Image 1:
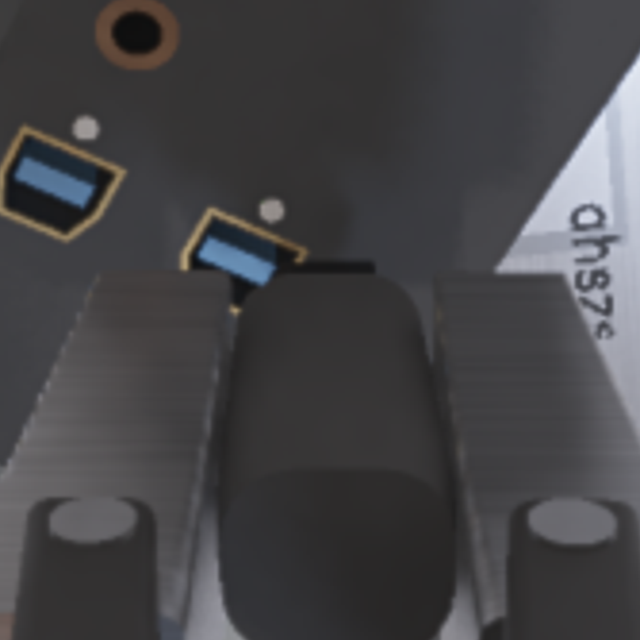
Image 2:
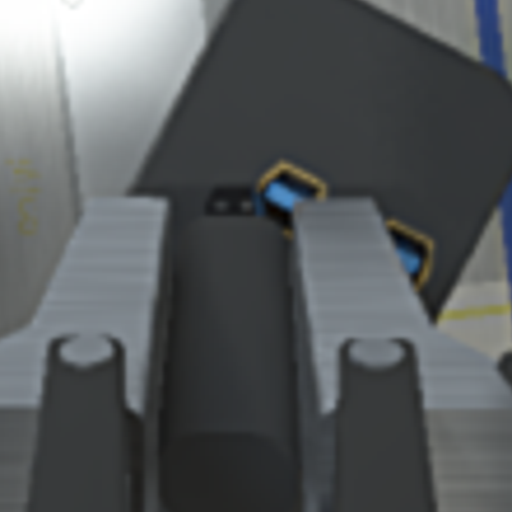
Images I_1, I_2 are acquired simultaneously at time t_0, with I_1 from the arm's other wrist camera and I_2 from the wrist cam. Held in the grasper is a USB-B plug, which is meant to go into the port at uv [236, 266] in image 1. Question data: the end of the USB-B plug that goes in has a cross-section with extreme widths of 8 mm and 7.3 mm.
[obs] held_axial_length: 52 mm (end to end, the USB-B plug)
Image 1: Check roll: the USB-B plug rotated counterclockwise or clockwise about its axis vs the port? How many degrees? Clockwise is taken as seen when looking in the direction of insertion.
28 deg counterclockwise
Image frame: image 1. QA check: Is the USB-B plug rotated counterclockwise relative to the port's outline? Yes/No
Yes
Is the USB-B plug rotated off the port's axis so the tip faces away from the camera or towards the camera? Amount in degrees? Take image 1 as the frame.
20 deg away
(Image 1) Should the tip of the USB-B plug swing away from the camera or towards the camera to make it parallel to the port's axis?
towards
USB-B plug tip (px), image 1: (326, 302)
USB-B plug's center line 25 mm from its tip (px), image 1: (331, 404)
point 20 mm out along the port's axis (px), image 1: (226, 418)
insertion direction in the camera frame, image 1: [0.01, -0.43, 0.90]
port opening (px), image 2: (289, 200)
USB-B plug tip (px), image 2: (234, 207)
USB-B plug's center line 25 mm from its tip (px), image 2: (231, 315)
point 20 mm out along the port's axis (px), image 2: (295, 229)
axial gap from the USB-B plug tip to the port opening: 5 mm
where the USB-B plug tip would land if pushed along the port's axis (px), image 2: (234, 200)
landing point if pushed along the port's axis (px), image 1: (326, 266)
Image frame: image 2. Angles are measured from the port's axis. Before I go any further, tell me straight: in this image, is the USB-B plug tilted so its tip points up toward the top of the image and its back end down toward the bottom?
Yes
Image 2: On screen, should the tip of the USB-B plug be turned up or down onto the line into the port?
down
